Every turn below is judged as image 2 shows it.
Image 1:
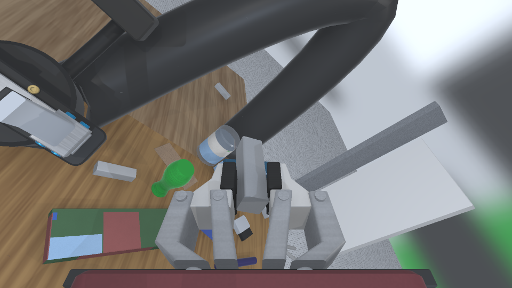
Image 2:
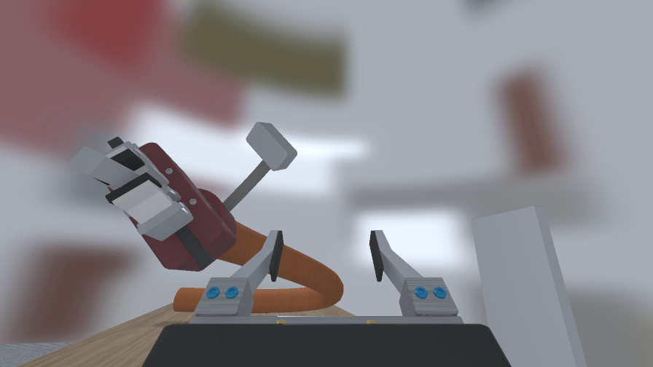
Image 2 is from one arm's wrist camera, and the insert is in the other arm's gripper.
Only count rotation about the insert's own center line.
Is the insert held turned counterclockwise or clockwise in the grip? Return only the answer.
Counterclockwise
